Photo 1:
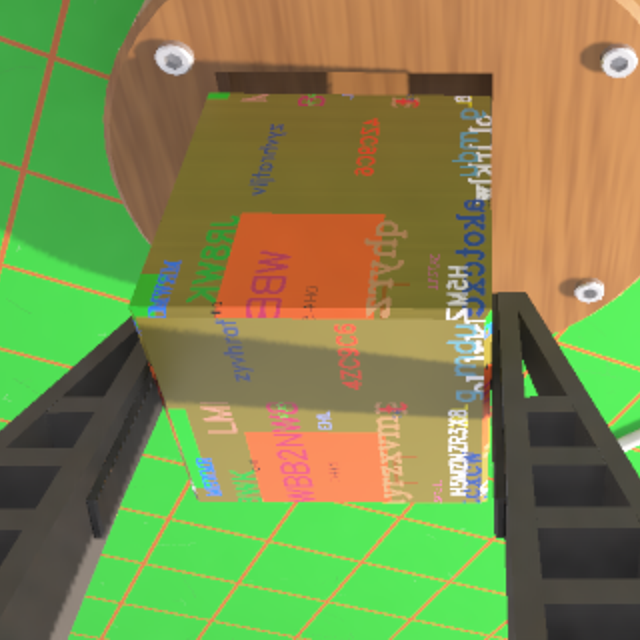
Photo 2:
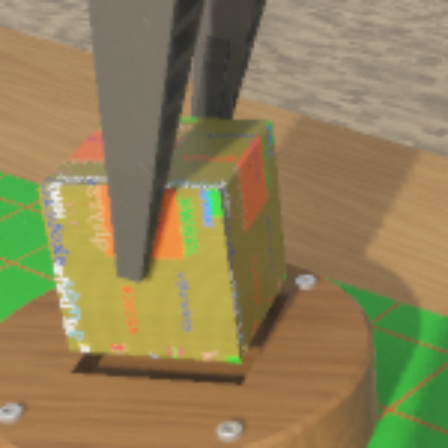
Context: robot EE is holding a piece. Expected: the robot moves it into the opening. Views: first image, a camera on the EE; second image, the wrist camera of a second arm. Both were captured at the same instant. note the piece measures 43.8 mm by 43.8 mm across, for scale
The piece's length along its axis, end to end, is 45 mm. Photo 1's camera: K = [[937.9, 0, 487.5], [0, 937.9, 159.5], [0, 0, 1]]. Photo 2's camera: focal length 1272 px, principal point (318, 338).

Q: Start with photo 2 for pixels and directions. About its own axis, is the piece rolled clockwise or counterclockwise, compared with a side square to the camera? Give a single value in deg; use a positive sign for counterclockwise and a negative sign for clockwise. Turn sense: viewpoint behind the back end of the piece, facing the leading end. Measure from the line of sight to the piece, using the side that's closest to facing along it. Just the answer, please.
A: -23
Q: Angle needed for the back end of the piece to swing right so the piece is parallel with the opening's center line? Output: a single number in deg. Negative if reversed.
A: 0
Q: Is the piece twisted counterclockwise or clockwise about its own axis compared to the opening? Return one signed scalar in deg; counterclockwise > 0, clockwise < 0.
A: 0
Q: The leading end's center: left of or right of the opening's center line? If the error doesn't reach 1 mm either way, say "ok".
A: ok
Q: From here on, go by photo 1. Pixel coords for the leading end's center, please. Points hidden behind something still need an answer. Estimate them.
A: (360, 194)
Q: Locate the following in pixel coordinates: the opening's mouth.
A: (364, 176)
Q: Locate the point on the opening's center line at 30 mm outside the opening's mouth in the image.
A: (346, 307)
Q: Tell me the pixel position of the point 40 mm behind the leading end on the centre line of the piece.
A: (332, 388)
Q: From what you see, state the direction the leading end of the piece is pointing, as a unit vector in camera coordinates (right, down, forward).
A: [0.00, -0.65, 0.76]
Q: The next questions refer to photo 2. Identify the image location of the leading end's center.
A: (183, 315)
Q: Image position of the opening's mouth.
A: (184, 332)
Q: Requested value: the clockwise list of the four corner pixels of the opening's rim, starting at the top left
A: (134, 286), (289, 294), (242, 384), (70, 373)
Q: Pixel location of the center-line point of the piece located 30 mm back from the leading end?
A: (167, 208)
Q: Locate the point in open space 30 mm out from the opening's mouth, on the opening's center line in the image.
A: (168, 227)
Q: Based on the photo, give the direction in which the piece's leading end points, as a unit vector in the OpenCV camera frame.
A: [0.07, 0.86, 0.51]
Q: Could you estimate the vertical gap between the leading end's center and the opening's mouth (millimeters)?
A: 5.1 mm
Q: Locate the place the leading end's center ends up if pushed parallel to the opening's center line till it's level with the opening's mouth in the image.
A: (185, 332)
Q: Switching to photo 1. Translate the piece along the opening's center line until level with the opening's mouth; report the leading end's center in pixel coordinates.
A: (363, 174)
